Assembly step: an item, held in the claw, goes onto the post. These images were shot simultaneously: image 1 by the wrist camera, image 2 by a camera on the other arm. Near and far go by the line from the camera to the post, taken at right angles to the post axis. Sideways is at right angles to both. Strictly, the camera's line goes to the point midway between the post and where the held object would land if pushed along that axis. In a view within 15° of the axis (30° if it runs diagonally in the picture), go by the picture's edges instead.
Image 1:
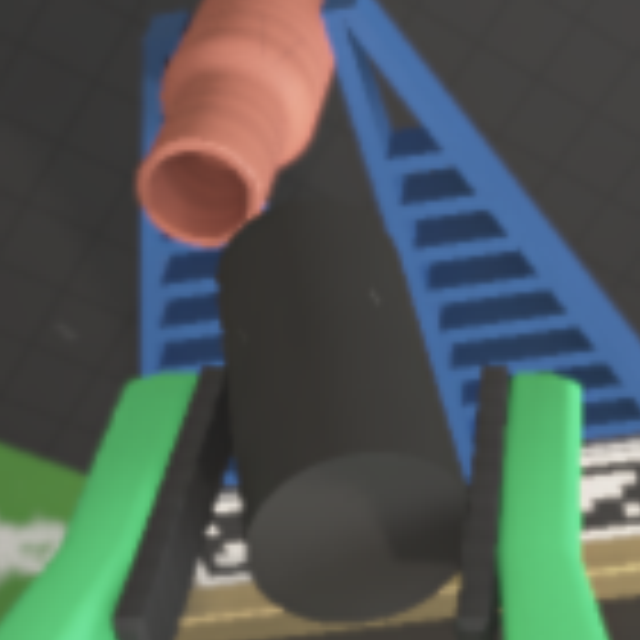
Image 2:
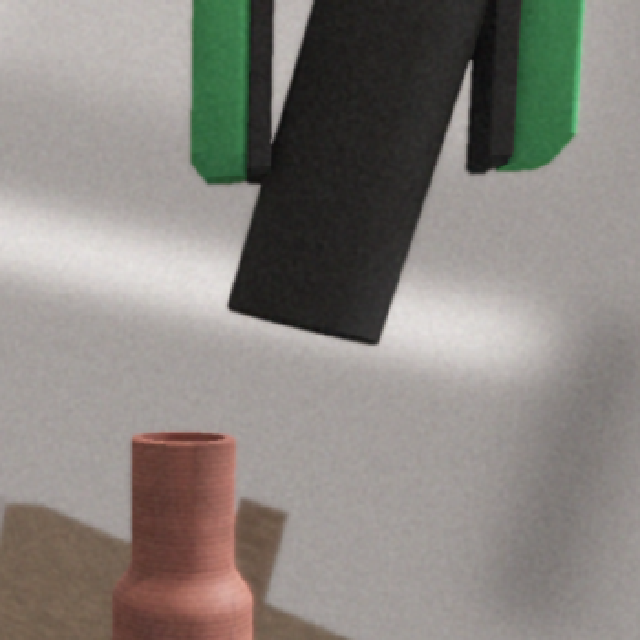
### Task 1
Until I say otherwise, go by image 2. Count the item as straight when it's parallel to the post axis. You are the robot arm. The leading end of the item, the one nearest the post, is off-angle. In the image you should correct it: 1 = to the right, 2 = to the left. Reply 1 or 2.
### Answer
1
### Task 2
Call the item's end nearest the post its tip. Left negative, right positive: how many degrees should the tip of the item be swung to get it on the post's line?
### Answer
15°
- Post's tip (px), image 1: [199, 195]
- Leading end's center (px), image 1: [309, 275]
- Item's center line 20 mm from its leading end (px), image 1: [341, 436]
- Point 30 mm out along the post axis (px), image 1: [101, 421]
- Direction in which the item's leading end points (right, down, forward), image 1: [-0.26, -0.57, 0.78]
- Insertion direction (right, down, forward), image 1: [0.00, -0.57, 0.82]
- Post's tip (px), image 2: [182, 436]
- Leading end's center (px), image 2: [299, 327]
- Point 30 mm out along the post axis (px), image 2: [185, 122]
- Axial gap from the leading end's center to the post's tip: 10.5 mm
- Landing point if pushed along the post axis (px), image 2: [296, 439]
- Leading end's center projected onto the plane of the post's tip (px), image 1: [329, 206]
